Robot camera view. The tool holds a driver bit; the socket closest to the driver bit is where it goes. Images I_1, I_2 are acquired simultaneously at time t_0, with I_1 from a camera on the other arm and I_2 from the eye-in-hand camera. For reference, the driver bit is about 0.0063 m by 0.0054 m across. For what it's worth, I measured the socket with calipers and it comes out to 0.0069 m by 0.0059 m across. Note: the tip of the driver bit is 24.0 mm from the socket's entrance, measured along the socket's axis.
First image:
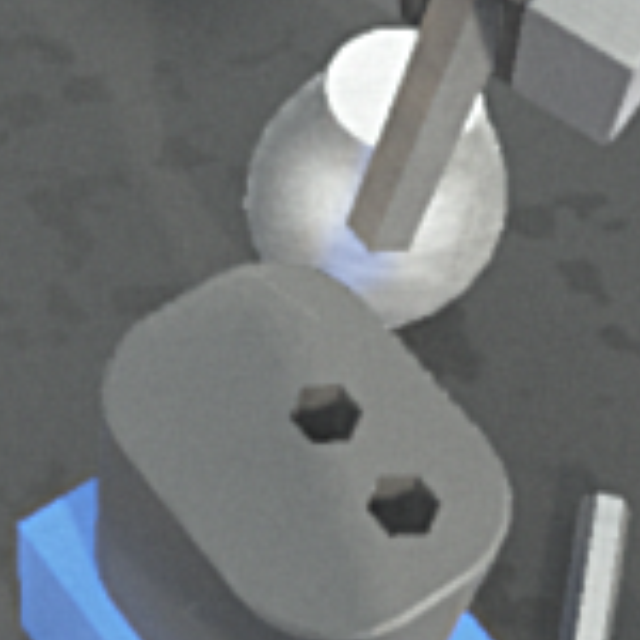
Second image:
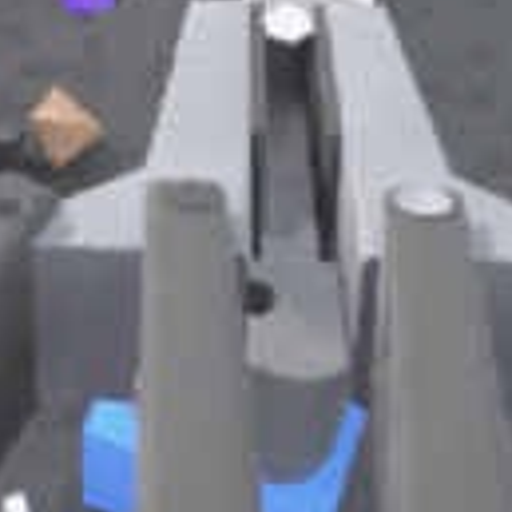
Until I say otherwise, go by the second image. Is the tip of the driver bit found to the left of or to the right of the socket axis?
Right

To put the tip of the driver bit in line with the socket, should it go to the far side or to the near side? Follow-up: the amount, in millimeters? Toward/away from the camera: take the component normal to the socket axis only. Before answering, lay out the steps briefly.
The second image: lower end at [279, 225], socket at [256, 297]
The first image: lower end at [382, 224], socket at [326, 413]
Let g be the gap along the axis, d the offset away from the second image's camera, and s the offset to the right in the second image
s ≈ 1.4 mm
In the second image it looks 10.2 mm out along the axis: 0.54 g + 0.84 d - 0.01 s = 10.2
In the first image it looks 15.4 mm out along the axis: 0.51 g - 0.76 d + 0.4 s = 15.4
Solving: g = 24.1 mm, d = -3.3 mm
Answer: Far side, 3.3 mm

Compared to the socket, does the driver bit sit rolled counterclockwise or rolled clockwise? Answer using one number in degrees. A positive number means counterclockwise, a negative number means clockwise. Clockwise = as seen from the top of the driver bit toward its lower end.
+1
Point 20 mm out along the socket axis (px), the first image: [360, 289]
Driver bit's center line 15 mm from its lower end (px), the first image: [430, 110]
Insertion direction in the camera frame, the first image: [-0.04, 0.40, 0.91]
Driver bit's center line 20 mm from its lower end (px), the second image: [283, 130]
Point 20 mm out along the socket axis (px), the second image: [269, 221]
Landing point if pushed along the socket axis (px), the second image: [262, 318]
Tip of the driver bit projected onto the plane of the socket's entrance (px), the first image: [338, 381]

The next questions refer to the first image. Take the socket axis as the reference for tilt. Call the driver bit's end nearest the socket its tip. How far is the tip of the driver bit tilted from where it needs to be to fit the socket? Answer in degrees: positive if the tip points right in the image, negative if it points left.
-4°

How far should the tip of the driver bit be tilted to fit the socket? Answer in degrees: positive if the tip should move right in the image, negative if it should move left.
+4°
